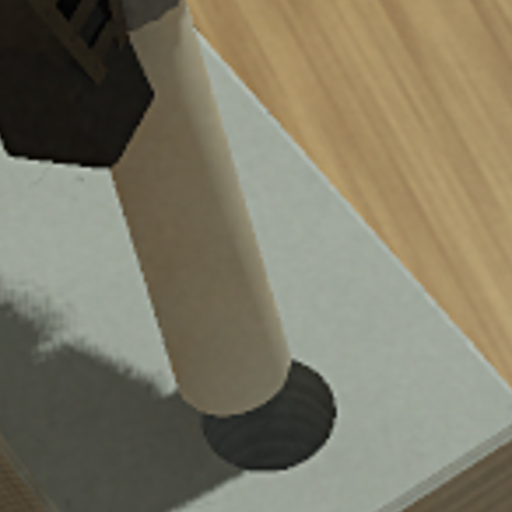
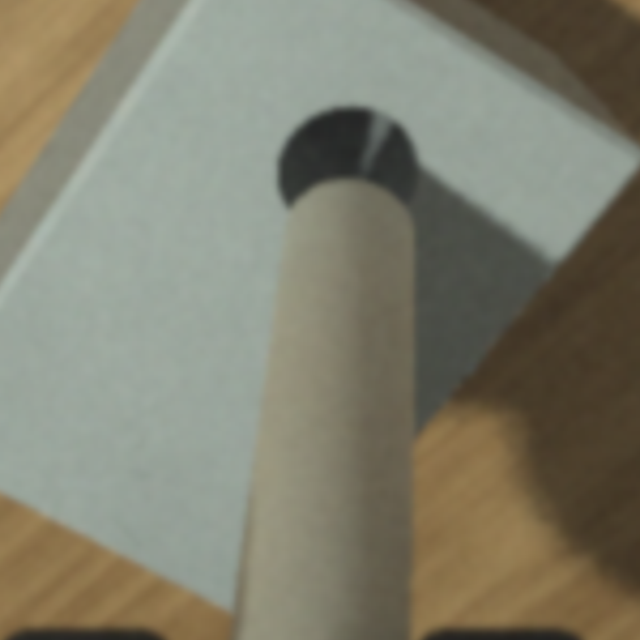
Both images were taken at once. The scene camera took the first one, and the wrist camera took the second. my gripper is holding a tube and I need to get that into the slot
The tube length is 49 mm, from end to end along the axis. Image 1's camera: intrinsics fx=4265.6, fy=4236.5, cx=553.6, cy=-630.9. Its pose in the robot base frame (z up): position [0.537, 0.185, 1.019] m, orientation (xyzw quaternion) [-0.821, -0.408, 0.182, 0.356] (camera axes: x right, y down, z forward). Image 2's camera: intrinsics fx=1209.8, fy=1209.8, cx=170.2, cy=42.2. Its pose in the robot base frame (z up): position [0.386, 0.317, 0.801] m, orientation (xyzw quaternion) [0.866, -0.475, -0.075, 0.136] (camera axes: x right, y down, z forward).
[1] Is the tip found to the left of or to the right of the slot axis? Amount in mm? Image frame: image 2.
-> Left, 1.1 mm
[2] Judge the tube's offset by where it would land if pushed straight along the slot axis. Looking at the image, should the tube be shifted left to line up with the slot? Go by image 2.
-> No
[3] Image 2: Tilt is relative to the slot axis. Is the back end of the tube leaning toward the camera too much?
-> No
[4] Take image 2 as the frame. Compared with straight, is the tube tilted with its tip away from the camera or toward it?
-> It's tilted with its tip toward the camera.
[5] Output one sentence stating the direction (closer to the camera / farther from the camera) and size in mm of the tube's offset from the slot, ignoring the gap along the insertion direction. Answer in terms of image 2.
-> The tube is 2.5 mm farther from the camera.
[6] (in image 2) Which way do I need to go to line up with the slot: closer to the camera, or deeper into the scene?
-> Closer to the camera.
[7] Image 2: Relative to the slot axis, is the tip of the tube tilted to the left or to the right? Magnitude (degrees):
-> Right, 14 degrees
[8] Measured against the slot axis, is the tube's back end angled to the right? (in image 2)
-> No
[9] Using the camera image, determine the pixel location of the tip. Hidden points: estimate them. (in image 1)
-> (236, 379)
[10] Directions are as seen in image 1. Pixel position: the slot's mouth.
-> (268, 414)
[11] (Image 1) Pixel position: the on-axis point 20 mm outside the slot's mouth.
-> (254, 273)
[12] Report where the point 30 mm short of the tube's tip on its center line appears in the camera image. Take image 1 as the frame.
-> (150, 95)
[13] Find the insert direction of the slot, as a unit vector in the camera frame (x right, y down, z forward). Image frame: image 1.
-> [0.01, 0.73, 0.68]
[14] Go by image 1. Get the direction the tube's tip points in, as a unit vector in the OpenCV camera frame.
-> [0.19, 0.87, 0.46]
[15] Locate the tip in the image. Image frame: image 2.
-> (350, 224)
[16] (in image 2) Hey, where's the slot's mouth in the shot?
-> (347, 172)
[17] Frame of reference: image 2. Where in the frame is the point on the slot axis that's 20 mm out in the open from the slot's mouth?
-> (392, 302)
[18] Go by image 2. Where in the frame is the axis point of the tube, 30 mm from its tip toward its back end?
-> (324, 580)
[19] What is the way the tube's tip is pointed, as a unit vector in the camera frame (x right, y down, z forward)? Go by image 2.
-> [0.17, -0.54, 0.82]
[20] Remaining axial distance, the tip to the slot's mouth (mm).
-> 3.4 mm
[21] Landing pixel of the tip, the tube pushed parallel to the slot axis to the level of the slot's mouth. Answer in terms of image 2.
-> (344, 204)
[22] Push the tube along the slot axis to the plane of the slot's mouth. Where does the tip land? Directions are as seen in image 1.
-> (239, 402)
